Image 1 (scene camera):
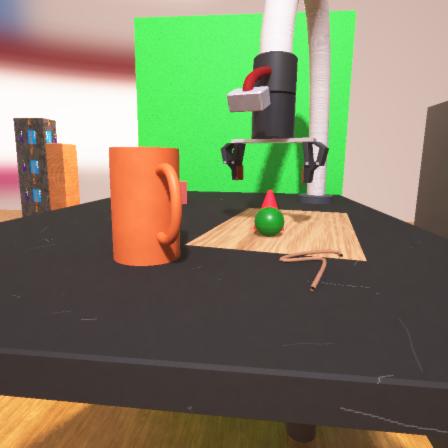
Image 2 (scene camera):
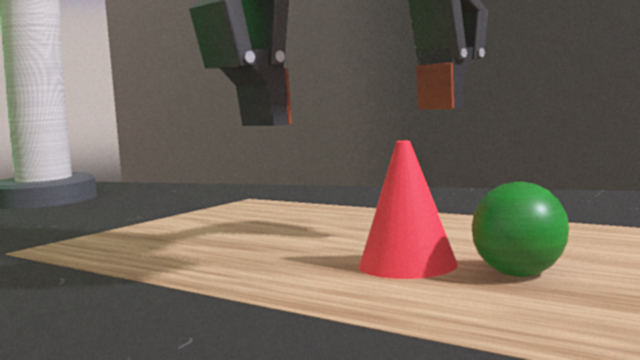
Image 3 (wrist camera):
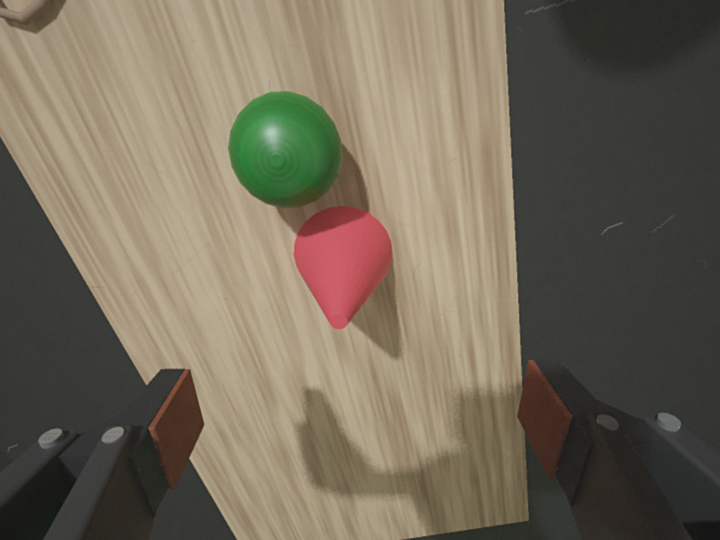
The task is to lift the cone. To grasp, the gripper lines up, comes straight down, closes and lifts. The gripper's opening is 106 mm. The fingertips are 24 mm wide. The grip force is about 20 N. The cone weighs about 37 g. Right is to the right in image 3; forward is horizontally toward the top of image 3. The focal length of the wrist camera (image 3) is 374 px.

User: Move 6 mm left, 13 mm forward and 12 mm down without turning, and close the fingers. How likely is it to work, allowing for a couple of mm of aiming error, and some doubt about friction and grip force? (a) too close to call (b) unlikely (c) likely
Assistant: a
